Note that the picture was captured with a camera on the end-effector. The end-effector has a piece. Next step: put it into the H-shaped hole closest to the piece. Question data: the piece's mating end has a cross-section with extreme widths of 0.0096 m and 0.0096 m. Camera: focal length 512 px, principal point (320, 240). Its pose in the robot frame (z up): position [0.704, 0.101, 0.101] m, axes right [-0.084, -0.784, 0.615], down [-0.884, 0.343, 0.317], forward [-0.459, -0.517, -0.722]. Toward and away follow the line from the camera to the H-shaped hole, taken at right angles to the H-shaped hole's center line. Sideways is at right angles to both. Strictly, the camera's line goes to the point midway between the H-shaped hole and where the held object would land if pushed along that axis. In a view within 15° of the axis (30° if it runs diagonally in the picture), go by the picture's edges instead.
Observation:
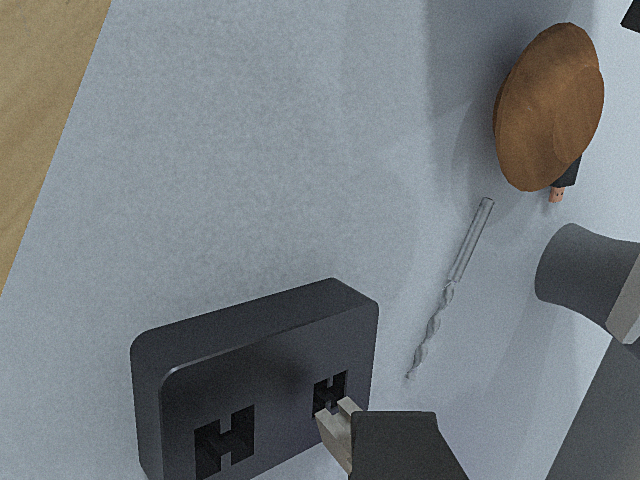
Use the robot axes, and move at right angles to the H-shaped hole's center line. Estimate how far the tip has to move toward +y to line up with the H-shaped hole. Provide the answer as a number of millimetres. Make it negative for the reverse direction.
-4.8
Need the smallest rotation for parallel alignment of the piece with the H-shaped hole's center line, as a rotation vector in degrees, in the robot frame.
[10, -10, 0]
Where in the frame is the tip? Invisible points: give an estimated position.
(334, 419)
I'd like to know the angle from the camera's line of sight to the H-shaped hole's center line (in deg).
54.0 deg
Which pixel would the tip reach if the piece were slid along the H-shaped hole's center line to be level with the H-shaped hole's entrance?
(315, 402)
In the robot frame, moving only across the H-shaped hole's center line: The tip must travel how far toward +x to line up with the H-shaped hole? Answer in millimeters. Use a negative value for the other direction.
-0.4
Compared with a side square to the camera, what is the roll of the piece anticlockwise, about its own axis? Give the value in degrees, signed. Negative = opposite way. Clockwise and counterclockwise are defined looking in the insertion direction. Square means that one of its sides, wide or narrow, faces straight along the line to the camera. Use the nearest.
-21.6
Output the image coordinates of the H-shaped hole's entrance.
(330, 394)
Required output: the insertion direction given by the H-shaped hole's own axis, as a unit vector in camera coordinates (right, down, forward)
[-0.61, -0.32, 0.72]
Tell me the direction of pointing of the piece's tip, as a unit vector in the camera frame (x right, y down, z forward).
[-0.45, -0.21, 0.87]
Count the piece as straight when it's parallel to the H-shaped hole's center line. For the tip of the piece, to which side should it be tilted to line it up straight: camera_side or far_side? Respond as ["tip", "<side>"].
["tip", "camera_side"]
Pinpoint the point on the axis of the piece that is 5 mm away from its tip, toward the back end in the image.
(344, 430)
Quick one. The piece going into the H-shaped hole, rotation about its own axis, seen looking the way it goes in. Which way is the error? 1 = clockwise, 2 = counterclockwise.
2
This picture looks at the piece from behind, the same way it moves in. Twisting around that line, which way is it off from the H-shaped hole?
Counterclockwise.
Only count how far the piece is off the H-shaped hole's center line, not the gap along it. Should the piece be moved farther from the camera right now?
Yes
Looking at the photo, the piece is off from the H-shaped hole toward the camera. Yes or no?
Yes
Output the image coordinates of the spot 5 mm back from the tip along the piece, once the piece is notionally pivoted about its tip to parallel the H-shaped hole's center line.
(347, 431)
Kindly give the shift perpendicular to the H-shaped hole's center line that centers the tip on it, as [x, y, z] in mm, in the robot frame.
[-0.4, -4.8, 0.0]
